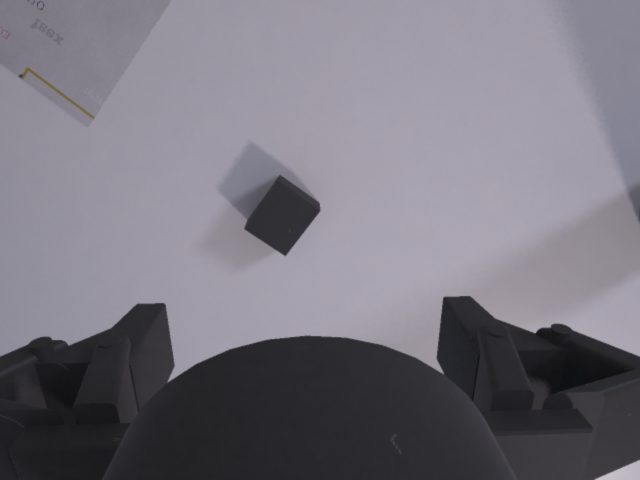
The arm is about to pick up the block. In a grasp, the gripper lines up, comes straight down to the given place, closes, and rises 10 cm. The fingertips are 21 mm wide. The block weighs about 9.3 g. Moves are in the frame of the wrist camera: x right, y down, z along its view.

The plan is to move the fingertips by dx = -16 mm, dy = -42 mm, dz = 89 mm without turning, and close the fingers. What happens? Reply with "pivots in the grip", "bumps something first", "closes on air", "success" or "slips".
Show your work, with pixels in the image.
Open fingertips: (202, 210) and (358, 207)
Their height above the table: 8 mm
Way in: clear.
The fingers overlap it by 7 mm from their tips.
Width at the pads: 36 mm
Once gripped, the pads press on it head-on.
Weight: about 9.3 g
Center of mass: (282, 215), 3 mm horizontally from the middle of where it's gripped
The pads can hold that.
Answer: success

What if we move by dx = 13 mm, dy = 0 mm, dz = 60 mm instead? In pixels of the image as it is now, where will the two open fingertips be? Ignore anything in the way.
(249, 304) and (429, 300)
